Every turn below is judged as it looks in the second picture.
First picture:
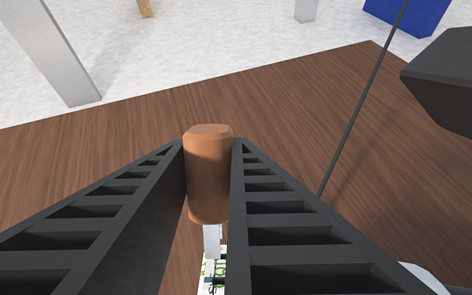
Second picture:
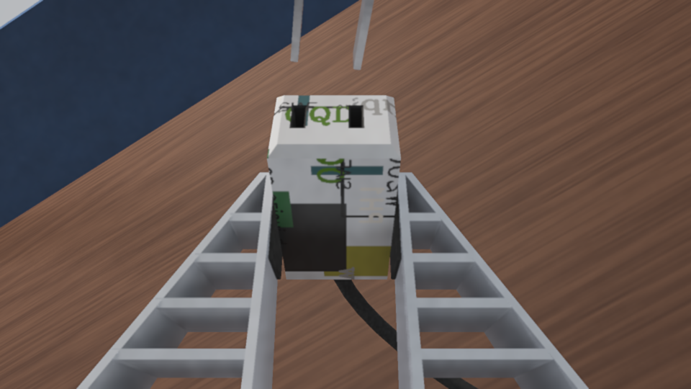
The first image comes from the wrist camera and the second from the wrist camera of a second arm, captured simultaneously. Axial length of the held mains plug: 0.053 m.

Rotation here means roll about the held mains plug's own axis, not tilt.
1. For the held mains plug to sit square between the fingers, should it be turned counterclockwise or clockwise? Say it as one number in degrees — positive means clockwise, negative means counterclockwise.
0
